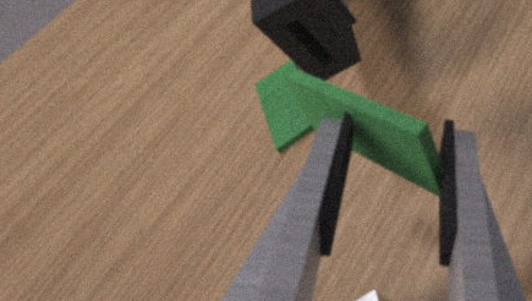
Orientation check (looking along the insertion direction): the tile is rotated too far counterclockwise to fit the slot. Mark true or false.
False

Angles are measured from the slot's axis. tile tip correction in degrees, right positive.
32

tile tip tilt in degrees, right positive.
-32

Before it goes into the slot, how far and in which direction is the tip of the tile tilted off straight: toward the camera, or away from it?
22° away from the camera

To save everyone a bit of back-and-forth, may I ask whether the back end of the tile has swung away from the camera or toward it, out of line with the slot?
Toward

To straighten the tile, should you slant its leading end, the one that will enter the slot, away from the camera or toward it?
toward

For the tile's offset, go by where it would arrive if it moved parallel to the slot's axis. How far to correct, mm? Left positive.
-4.3 mm

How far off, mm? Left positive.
4.3 mm

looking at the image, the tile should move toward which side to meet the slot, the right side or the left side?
the right side

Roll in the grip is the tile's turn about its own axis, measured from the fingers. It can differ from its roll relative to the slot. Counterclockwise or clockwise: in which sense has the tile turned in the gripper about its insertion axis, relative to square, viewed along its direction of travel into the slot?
Counterclockwise

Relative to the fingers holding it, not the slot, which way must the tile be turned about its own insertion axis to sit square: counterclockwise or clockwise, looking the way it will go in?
Clockwise
